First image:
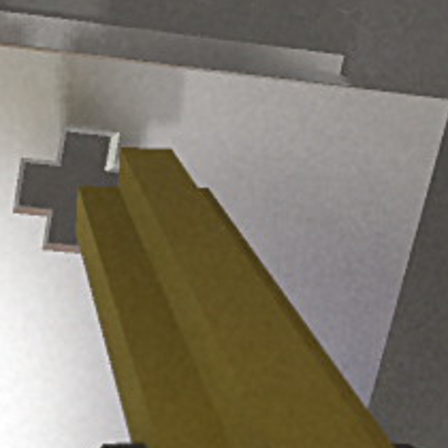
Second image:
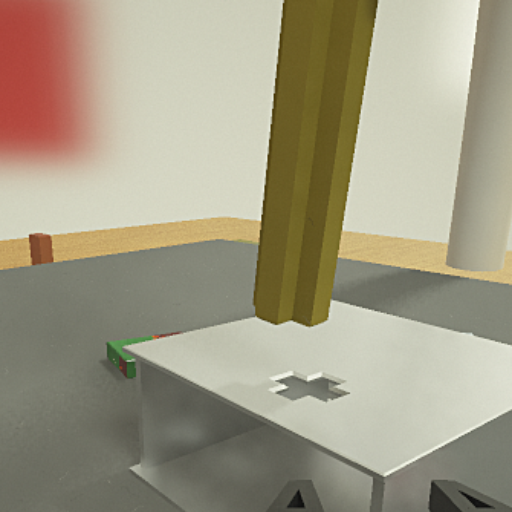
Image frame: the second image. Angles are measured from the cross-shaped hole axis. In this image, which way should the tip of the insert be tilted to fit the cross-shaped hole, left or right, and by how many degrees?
Right, 4 degrees

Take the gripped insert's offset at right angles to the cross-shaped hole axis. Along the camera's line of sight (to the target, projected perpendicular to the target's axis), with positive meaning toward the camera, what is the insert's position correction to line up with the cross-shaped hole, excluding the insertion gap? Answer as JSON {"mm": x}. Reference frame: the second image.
{"mm": 0.8}

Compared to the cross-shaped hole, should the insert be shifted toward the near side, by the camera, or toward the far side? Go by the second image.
Toward the near side, 0.8 mm.

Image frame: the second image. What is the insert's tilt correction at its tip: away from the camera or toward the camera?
The tip needs 4° toward the camera.

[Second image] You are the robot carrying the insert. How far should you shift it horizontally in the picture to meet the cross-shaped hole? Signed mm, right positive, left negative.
+6.2 mm

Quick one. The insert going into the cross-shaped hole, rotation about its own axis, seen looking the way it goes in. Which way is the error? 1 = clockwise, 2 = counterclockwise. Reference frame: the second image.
2

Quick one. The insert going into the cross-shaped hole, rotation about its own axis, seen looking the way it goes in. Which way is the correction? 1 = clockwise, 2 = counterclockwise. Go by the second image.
1

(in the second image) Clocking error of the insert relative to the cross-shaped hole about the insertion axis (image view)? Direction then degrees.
CCW 7 deg
